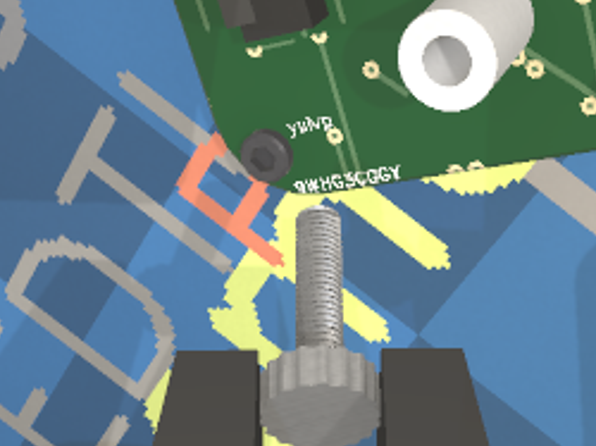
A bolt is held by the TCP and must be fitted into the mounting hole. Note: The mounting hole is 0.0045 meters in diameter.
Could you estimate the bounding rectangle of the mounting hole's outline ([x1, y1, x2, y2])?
[422, 35, 471, 86]
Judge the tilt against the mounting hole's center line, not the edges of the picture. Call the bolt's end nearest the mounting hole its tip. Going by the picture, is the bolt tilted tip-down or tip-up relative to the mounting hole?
tip-up
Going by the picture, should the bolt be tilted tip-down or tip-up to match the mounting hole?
tip-down
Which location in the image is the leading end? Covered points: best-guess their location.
(318, 219)
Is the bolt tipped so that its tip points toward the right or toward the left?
Its tip points toward the left.
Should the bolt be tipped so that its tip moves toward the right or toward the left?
Its tip should move toward the right.
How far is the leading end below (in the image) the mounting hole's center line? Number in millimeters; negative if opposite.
+10.8
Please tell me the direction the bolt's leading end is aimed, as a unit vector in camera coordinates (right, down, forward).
[0.00, -0.84, 0.54]
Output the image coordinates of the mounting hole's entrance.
(446, 61)
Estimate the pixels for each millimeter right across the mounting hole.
11.1
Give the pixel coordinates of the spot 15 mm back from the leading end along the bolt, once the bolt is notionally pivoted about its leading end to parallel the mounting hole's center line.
(247, 297)
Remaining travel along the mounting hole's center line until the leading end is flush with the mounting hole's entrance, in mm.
12.4 mm
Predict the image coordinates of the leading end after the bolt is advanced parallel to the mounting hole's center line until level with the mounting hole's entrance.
(367, 165)
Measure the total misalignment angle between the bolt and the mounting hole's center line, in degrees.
31
